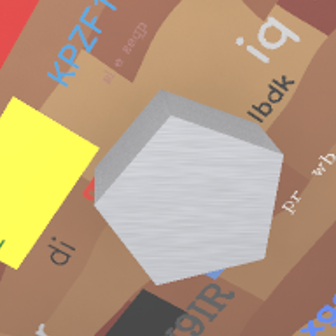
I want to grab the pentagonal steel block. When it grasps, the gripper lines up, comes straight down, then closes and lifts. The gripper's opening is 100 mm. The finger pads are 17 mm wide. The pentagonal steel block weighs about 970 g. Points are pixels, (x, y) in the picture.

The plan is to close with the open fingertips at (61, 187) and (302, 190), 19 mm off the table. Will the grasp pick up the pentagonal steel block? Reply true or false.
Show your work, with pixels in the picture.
Way in: clear.
The fingers overlap it by 17 mm from their tips.
Width at the pads: 69 mm
Once gripped, the pads press on it head-on.
Weight: about 970 g
Center of mass: (186, 187), 3 mm horizontally from the middle of where it's gripped
The pads can hold that.
Answer: true
